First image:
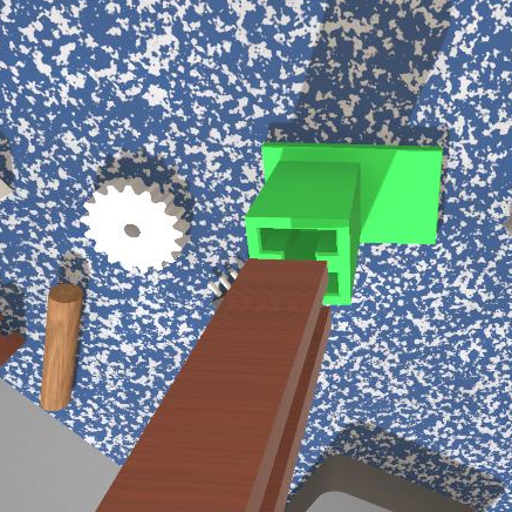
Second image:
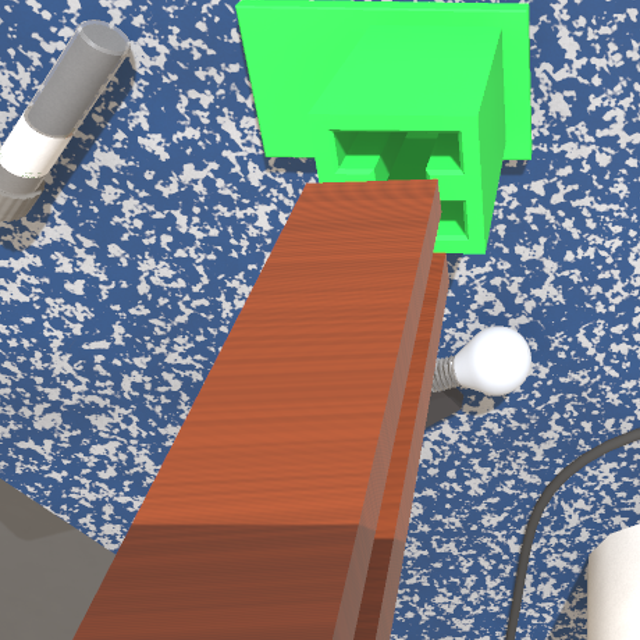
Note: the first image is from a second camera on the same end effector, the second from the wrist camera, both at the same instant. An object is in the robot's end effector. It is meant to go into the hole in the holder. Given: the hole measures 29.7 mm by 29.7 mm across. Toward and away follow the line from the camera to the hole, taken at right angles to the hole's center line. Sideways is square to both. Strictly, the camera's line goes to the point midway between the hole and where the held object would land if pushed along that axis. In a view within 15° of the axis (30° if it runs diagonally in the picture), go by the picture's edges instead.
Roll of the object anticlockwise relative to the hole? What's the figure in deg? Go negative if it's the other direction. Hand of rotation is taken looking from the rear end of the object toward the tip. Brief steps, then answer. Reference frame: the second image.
Across its tip, its midline runs from (324, 233) to (439, 229)
Matched to the hole, that would run from (323, 232) to (439, 230)
So it's rolled about 1° anticlockwise
Answer: 1
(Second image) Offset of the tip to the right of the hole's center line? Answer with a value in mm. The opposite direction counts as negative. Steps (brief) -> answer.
Tip at (381, 231), hole at (400, 187)
Gap along the axis ≈ 19.1 mm
Pushed straight in, it lands at (399, 187)
Its miss has a component of 1.5 px to the left
Scale that way ≈ 4.14 px/mm
Offset = 1.5 / 4.14 = 0.4 mm
Answer: -0.4
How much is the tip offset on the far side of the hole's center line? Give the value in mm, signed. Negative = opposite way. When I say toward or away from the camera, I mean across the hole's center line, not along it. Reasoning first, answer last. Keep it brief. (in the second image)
The second image: tip at (381, 231), hole at (400, 187)
The first image: tip at (291, 290), hole at (300, 263)
Let g be the gap along the axis, d the offset away from the second image's camera, and s the offset to the right in the second image
s ≈ -0.4 mm
In the second image it looks 10.8 mm out along the axis: 0.55 g + 0.83 d = 10.8
In the first image it looks 10.5 mm out along the axis: 0.55 g - 0.83 d - 0.06 s = 10.5
Solving: g = 19.3 mm, d = 0.2 mm
Answer: 0.2
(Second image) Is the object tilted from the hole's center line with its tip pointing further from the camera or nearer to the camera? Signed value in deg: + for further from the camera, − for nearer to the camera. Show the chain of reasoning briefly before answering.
Tip at (381, 231)
50 mm back along its center line: (329, 398)
If it were straight, that would be at (315, 399)
The difference has a component of 4.4 px nearer to the camera
At about 4.24 px/mm, that's 4.4 / 4.24 = 1.0 mm
Its rear end leans asin(1.0 / 50) = 1° that way, so its tip points further from the camera
Answer: 1
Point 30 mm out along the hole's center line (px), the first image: (284, 309)
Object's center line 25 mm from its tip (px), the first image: (273, 336)
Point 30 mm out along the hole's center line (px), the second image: (372, 260)
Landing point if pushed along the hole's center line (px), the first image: (301, 263)
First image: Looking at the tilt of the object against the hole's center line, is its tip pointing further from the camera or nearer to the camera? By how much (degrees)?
1° nearer
